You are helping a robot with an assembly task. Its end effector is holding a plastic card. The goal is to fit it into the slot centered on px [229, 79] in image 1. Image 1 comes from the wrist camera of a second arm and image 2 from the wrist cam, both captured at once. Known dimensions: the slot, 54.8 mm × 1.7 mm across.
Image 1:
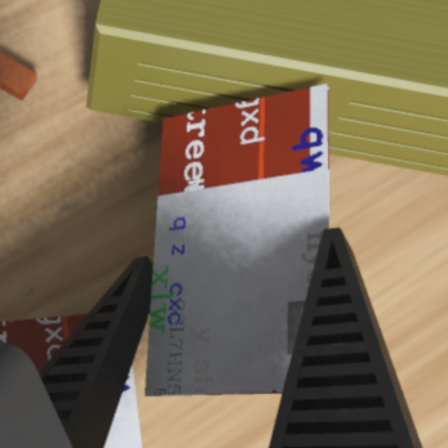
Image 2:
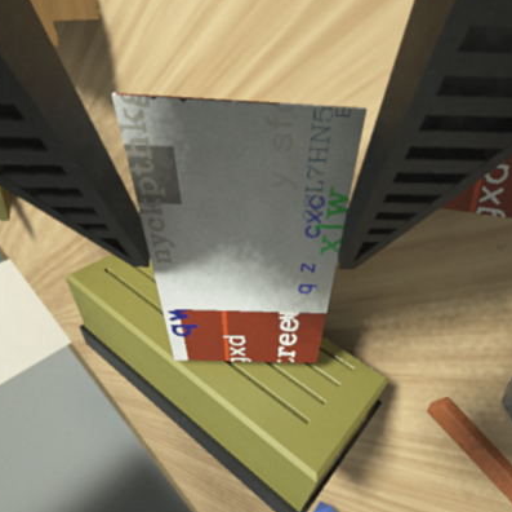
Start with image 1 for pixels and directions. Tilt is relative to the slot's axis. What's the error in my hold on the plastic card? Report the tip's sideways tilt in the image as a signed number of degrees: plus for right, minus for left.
-5°

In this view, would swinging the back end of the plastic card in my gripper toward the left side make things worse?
No

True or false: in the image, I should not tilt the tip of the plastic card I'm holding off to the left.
True

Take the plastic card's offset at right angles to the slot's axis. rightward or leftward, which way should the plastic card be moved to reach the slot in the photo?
leftward

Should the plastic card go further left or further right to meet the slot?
left

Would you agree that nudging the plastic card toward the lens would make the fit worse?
No

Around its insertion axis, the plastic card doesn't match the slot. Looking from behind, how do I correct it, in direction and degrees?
Clockwise by 39°

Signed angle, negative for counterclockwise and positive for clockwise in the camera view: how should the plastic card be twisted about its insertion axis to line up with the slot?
39°
